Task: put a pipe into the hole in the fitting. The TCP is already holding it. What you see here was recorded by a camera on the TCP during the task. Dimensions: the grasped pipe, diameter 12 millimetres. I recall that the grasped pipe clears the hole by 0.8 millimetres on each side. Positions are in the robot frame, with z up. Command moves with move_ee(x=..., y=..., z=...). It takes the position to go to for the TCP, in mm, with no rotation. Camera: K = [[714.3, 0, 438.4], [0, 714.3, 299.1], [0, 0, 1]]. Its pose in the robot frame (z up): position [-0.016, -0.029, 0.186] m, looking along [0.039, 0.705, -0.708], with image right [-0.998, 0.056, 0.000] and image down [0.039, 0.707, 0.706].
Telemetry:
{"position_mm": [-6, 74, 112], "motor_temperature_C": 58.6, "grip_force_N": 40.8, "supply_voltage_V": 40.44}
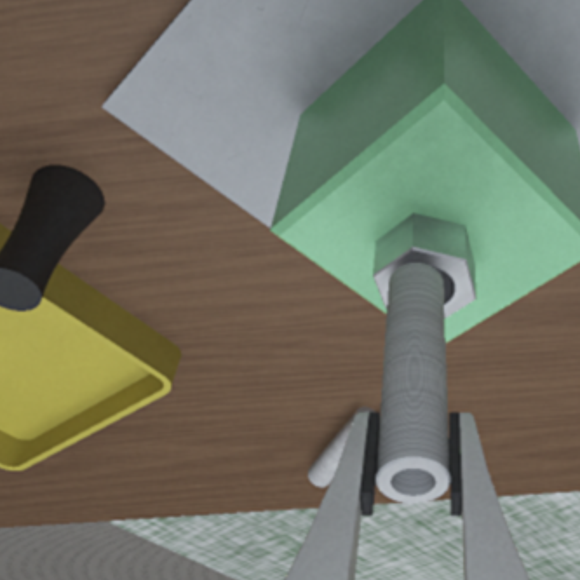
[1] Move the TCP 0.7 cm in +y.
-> move_ee(x=-6, y=81, z=112)
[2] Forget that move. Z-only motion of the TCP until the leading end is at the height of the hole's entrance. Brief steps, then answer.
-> Now at [-6, 74, 112]
Move by [0, 0, -3]
x: -6 + 0 = -6
y: 74 + 0 = 74
z: 112 - 3 = 109
Final answer: move_ee(x=-6, y=74, z=109)
